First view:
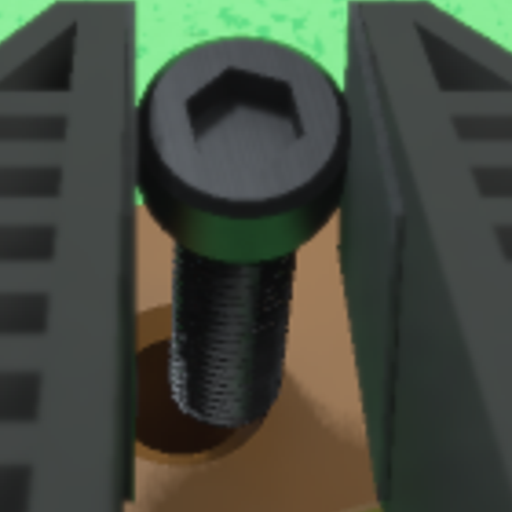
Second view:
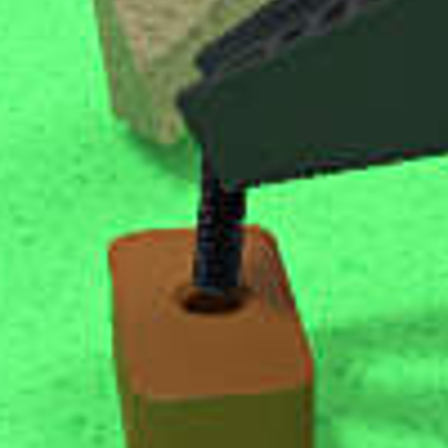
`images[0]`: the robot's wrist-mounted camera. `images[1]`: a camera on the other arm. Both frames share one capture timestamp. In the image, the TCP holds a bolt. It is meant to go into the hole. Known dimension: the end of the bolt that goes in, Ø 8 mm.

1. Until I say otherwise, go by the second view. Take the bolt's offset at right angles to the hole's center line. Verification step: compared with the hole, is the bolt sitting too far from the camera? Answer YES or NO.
YES
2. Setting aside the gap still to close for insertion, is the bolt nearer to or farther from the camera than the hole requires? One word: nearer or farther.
farther
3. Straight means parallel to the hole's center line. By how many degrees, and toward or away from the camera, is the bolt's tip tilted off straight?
2 degrees, toward the camera.
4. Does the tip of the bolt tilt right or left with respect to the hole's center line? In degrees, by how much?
5 degrees left
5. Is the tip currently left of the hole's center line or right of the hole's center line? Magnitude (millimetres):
0.6 mm right
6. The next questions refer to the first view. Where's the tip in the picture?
(226, 378)
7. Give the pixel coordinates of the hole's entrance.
(181, 382)
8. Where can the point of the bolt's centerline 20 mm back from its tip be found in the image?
(235, 240)
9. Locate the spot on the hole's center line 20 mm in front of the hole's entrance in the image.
(171, 223)
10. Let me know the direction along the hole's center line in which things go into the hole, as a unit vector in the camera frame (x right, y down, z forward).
[0.04, 0.58, 0.81]
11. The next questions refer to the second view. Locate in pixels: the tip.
(215, 283)
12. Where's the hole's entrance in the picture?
(212, 295)
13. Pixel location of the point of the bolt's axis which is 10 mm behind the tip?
(220, 228)
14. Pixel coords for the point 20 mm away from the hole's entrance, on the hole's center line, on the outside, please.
(210, 185)
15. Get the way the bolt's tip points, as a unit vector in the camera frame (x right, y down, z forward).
[-0.06, 0.91, 0.41]
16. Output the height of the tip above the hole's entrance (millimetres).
0.5
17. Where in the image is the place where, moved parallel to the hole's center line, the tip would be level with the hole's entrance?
(215, 286)
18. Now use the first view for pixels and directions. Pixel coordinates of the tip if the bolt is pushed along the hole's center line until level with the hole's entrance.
(226, 381)
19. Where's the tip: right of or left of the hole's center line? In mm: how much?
3.1 mm right
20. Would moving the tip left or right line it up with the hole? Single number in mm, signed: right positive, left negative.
-3.1
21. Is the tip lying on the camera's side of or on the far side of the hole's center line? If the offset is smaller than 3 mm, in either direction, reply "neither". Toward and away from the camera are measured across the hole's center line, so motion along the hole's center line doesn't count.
neither
